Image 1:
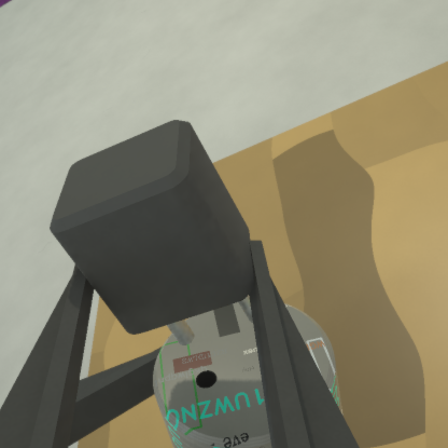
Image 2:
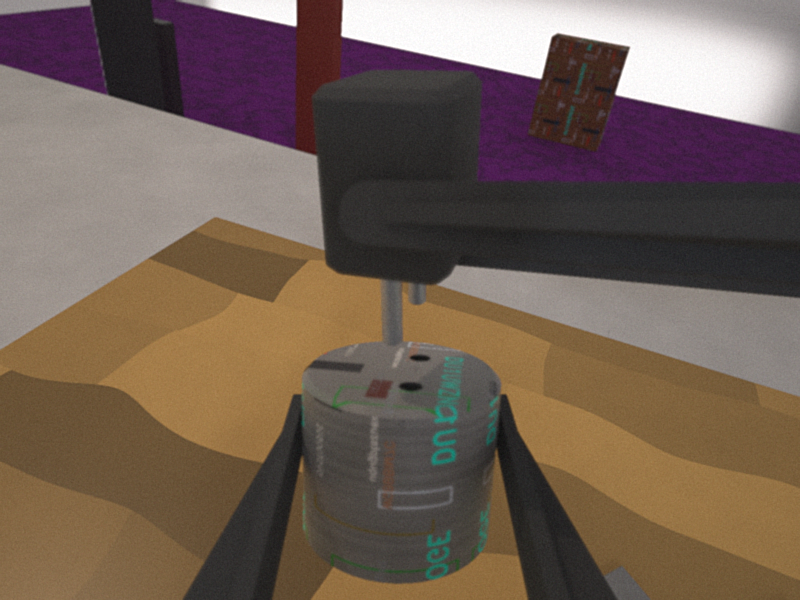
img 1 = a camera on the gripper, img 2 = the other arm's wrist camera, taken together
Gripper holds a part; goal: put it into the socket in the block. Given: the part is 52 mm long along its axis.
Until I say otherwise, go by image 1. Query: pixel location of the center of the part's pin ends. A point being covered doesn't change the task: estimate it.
(222, 328)
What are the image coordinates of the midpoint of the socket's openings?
(242, 370)
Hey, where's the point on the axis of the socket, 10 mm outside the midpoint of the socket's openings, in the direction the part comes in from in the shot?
(235, 342)
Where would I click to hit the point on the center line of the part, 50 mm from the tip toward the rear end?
(122, 174)
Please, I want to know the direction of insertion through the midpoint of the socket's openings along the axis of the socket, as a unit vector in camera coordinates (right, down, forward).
[0.23, 0.85, 0.47]
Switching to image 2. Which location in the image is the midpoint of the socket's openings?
(415, 371)
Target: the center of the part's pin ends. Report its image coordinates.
(405, 320)
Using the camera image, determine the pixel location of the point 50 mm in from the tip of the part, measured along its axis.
(402, 88)
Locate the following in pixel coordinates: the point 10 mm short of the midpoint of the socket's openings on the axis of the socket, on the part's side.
(417, 330)
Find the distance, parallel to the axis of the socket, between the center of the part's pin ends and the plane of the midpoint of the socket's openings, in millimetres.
13.0 mm
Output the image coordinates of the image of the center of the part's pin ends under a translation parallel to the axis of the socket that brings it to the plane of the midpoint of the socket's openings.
(403, 374)
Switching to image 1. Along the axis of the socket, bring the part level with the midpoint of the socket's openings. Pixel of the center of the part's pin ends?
(231, 364)
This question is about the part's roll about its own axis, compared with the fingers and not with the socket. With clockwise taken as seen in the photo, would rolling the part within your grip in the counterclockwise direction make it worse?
No
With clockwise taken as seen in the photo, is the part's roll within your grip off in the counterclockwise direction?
No
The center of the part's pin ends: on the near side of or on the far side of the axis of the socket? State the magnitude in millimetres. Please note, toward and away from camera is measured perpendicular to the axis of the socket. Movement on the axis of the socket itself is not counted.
far side, 2.6 mm
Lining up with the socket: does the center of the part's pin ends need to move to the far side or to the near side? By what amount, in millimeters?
near side, 2.6 mm
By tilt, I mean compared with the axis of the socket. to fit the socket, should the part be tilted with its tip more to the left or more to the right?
left
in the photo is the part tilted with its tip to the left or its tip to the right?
right
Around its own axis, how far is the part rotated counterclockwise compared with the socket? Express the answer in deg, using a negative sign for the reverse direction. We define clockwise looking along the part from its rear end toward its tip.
-9.2
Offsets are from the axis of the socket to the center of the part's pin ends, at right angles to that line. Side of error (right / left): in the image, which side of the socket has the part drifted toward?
Left
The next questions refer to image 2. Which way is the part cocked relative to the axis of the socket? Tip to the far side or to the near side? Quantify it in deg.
far side, 13.8°
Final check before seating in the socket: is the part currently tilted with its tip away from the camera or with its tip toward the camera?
It is tilted with its tip 13.8° away from the camera.
